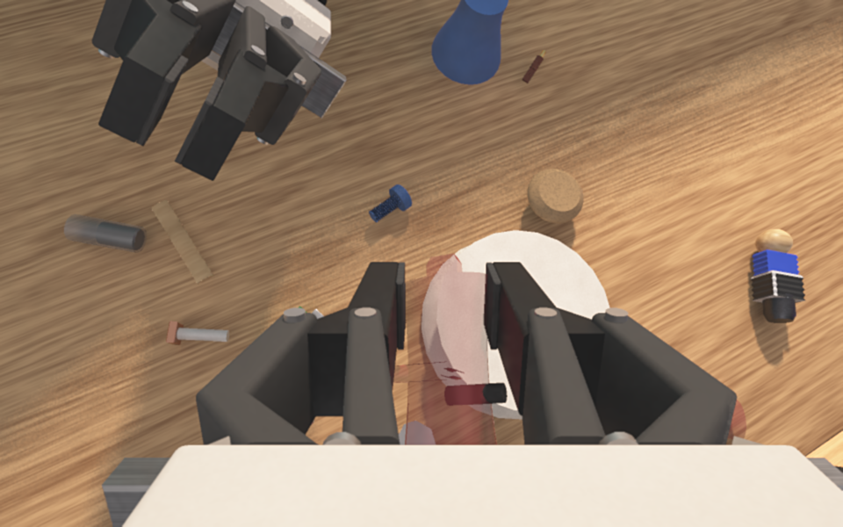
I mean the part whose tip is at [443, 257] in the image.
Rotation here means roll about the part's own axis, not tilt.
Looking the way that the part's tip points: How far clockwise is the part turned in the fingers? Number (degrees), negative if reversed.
-25
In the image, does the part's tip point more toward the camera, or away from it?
away
